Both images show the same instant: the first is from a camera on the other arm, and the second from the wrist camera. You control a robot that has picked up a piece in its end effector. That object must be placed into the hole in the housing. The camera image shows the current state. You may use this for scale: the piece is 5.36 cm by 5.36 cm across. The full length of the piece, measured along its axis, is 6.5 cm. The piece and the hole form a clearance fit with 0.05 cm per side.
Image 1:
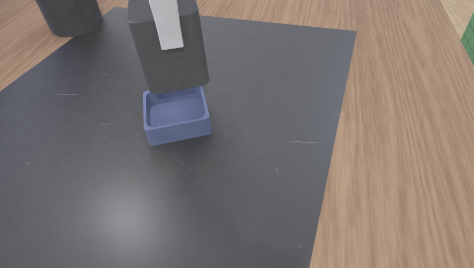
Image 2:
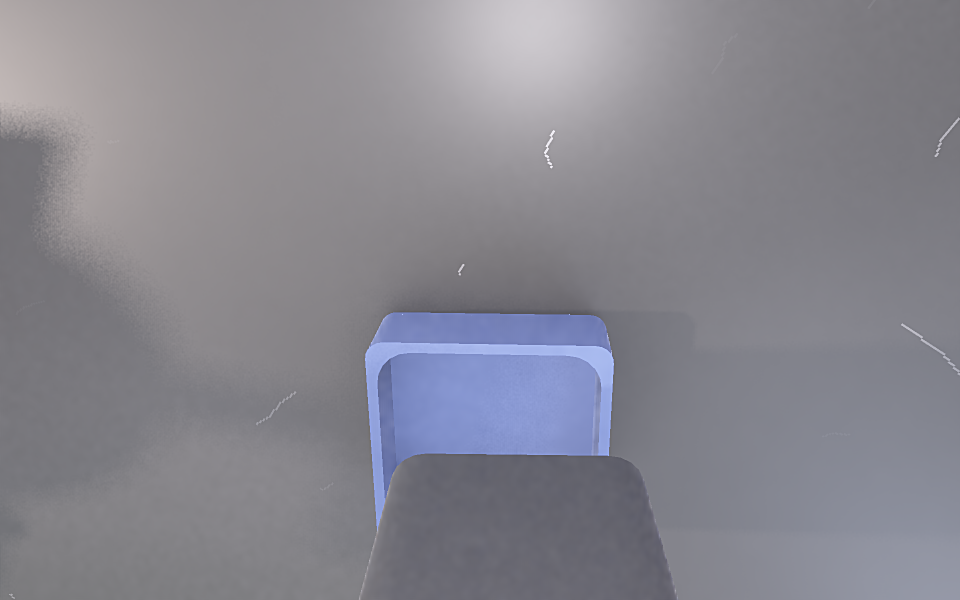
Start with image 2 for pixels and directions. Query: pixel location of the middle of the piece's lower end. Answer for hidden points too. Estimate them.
x=516, y=557
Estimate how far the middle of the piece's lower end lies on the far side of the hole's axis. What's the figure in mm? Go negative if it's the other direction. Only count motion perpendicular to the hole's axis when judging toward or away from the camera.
+8.8
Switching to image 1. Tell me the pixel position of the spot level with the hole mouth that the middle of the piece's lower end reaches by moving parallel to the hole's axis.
x=183, y=97
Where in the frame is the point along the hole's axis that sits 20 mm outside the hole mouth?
x=170, y=87
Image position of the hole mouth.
x=174, y=104
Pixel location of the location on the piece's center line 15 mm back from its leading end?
x=174, y=59
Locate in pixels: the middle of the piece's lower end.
x=177, y=74
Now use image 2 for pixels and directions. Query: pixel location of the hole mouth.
x=488, y=453
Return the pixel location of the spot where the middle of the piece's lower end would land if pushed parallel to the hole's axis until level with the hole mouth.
x=518, y=485
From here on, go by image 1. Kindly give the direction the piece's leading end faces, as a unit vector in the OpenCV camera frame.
[0.07, 0.72, 0.69]
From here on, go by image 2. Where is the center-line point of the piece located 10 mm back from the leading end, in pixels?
x=516, y=589
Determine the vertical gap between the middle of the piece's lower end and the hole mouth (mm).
27.6 mm
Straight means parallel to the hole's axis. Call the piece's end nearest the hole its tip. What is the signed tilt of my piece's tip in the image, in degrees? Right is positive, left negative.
-2°
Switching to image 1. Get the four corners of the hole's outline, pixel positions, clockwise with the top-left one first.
x=145, y=92, x=198, y=82, x=206, y=117, x=146, y=128
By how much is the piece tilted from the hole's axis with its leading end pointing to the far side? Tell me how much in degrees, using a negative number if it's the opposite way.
-2
